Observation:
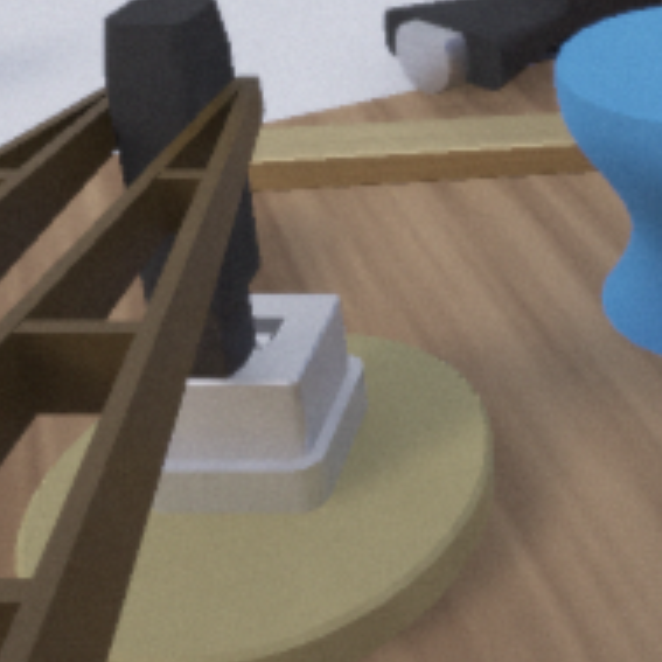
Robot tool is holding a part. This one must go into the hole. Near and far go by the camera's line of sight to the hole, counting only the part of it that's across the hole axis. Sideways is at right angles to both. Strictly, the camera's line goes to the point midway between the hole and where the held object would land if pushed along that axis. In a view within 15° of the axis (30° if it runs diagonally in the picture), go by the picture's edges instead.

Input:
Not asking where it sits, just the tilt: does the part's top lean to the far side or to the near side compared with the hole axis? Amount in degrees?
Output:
0°
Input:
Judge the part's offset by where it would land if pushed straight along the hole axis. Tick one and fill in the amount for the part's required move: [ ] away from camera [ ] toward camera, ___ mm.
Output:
Away from camera, 9 mm
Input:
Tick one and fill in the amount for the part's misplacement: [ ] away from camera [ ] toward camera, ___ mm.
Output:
Toward camera, 9 mm
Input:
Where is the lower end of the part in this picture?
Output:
[217, 362]
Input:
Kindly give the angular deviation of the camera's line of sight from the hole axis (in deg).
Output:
56°
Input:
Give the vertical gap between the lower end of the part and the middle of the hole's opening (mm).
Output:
3 mm
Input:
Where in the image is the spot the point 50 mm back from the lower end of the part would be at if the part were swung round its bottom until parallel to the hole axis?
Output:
[157, 16]
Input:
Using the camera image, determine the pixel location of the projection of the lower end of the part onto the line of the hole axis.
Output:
[243, 319]
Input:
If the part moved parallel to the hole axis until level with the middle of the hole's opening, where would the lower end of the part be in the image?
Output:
[220, 378]
